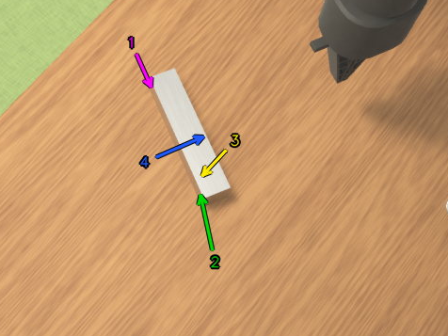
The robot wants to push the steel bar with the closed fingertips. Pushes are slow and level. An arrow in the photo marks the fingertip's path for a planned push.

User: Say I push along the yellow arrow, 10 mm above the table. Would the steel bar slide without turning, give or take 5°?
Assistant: No.
